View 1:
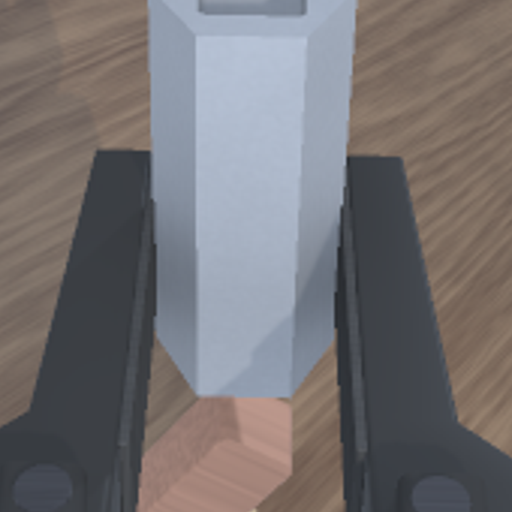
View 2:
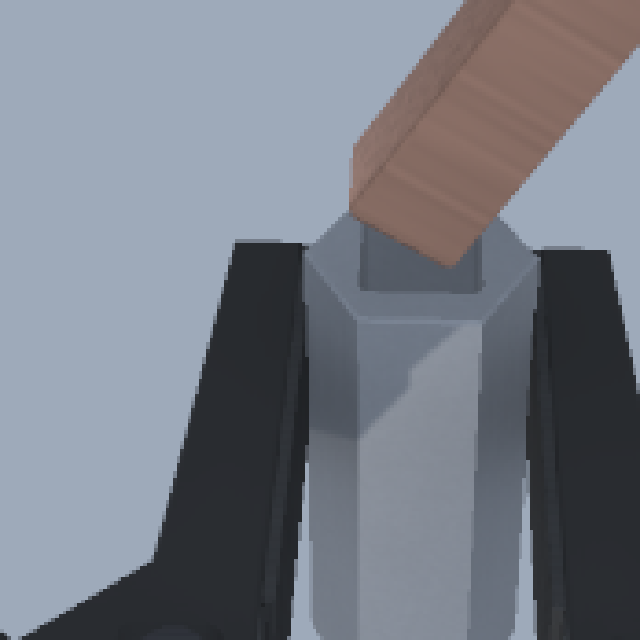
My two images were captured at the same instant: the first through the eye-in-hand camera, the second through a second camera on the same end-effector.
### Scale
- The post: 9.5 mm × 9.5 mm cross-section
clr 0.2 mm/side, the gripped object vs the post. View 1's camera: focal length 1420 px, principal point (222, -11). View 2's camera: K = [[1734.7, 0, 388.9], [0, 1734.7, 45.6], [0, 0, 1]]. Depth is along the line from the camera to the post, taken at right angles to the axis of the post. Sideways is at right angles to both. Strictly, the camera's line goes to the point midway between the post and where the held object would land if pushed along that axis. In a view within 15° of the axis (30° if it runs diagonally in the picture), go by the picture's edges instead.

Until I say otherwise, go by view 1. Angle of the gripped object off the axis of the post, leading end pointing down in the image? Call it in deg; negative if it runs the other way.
29

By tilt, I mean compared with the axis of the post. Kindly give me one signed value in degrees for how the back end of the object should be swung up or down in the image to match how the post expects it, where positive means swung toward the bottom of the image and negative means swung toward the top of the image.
+29°

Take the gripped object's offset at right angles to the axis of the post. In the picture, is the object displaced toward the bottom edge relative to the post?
No

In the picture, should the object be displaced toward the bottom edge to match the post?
Yes

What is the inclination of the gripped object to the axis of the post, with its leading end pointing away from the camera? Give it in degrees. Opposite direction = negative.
17

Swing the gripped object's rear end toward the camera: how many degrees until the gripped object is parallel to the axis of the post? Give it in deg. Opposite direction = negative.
-17
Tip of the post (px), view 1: (260, 421)
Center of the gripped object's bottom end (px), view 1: (244, 339)
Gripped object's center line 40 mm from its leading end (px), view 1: (251, 32)
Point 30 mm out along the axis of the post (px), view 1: (430, 259)
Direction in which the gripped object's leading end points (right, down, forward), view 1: [-0.01, 0.85, 0.52]
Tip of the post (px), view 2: (398, 211)
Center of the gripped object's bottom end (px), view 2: (421, 253)
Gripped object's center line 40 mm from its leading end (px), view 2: (414, 590)
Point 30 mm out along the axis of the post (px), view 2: (202, 456)
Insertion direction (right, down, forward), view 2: [0.55, -0.73, -0.41]
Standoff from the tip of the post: 5.2 mm
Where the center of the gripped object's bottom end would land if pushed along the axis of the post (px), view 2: (457, 209)
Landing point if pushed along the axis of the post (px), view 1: (218, 366)
